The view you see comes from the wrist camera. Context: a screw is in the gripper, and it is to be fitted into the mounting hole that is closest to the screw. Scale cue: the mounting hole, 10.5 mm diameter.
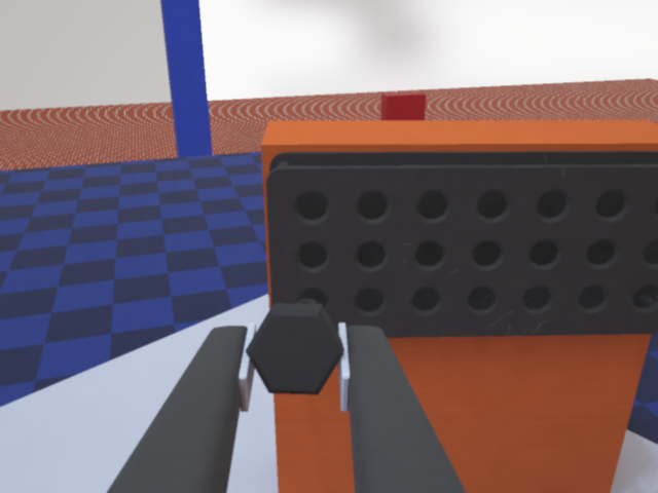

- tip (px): (308, 318)
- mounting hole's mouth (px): (312, 207)
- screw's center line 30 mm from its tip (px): (295, 348)
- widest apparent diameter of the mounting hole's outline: 30 px
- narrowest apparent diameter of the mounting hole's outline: 28 px
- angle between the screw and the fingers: 21.3°
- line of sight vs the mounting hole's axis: 20.5°
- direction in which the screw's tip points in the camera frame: [0.03, -0.07, 1.00]
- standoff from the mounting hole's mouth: 77.9 mm
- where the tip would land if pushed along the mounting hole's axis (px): (310, 204)

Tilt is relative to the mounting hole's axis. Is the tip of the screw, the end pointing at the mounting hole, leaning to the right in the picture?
Yes

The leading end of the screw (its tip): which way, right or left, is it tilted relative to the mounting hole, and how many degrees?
Right, 4.1°

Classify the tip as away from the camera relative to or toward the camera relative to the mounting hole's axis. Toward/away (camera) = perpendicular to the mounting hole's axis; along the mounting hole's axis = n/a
toward

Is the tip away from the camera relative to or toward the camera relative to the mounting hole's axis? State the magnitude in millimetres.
toward, 1.3 mm

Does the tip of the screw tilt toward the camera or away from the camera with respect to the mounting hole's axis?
away

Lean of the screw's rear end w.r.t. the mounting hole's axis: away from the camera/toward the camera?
toward
